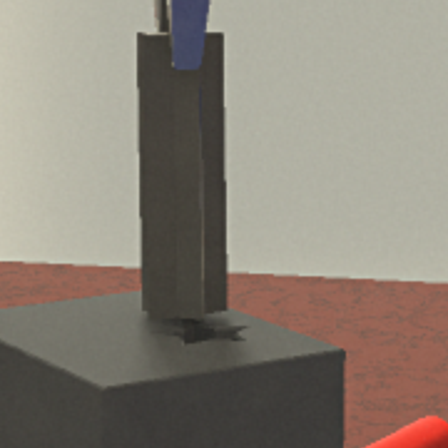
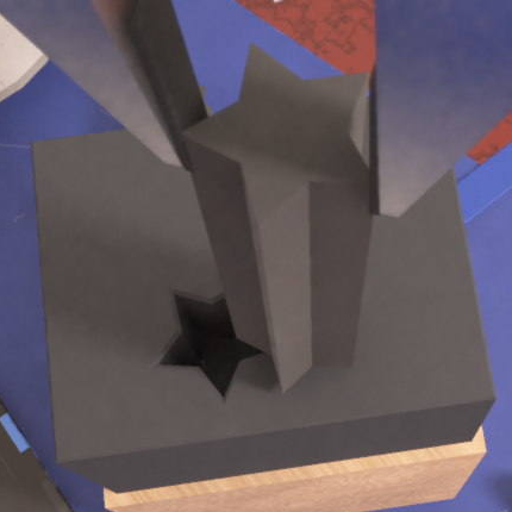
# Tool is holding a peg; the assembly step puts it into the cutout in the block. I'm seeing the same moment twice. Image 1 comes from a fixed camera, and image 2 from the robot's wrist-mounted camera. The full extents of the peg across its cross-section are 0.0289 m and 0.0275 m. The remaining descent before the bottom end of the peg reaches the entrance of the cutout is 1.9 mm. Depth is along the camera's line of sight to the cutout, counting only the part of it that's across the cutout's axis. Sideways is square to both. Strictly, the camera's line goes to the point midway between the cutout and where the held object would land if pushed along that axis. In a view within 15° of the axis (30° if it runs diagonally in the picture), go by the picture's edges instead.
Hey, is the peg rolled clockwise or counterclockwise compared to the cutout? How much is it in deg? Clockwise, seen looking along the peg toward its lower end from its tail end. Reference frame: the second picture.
clockwise, 23 degrees

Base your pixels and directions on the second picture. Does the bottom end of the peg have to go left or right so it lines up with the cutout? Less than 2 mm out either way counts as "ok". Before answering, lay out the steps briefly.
Lower end at (299, 335), cutout at (215, 335)
Gap along the axis ≈ 1.9 mm
Pushed straight in, it lands at (300, 337)
Its miss has a component of 78.1 px right
Scale that way ≈ 4.09 px/mm
Offset = 78.1 / 4.09 = 19.1 mm
Answer: left

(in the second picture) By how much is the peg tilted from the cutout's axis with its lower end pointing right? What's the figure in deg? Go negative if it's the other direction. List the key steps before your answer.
Lower end at (299, 335)
50 mm back along its center line: (294, 251)
If it were straight, that would be at (279, 252)
The difference has a component of 14.4 px right
At about 5.3 px/mm, that's 14.4 / 5.3 = 2.7 mm
Its tail end leans asin(2.7 / 50) = 3° that way, so its lower end points left
Answer: -3

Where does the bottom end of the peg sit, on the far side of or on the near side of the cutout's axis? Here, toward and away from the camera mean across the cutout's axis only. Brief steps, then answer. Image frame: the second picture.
The second picture: lower end at (299, 335), cutout at (215, 335)
The first picture: lower end at (182, 313), cutout at (205, 332)
Let g be the gap along the axis, d the offset away from the second picture's camera, and s the offset to the right in the second picture
s ≈ 19.1 mm
In the second picture it looks -9.1 mm out along the axis: 0.35 g + 0.93 d - 0.12 s = -9.1
In the first picture it looks 6.4 mm out along the axis: 0.97 g - 0.17 d + 0.17 s = 6.4
Solving: g = 1.8 mm, d = -8.0 mm
Answer: near side
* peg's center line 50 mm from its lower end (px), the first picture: (179, 161)
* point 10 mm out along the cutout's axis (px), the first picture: (205, 301)
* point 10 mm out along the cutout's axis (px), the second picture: (208, 322)
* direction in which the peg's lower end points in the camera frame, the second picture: [-0.06, 0.21, 0.98]
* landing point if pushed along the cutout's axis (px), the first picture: (182, 318)

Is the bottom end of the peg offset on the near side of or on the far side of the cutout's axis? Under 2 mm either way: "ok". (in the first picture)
far side

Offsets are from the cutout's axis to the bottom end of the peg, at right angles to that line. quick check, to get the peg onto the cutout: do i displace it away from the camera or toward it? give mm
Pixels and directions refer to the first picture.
toward the camera, 19.4 mm

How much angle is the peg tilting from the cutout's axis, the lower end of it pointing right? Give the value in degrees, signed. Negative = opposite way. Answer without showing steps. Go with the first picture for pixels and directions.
1

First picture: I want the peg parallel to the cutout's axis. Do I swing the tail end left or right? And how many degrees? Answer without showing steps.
right, 1 degree
